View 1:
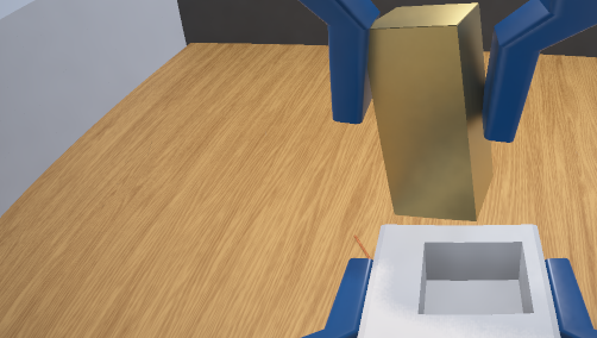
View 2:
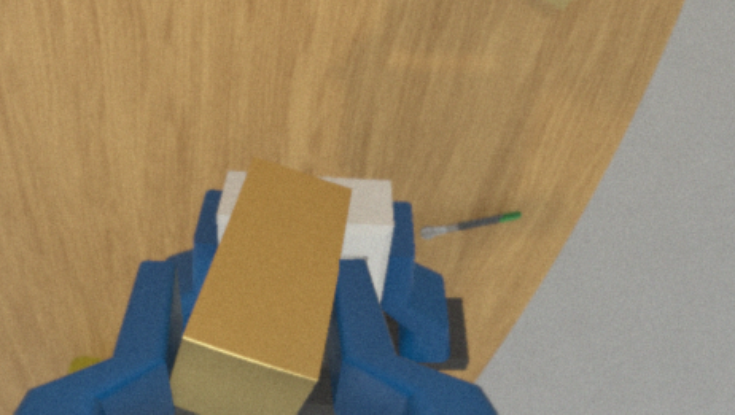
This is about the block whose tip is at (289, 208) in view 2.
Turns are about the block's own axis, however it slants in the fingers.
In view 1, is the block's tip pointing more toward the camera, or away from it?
Away
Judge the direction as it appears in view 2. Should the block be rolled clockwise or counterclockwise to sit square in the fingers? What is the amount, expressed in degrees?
Counterclockwise, 14°
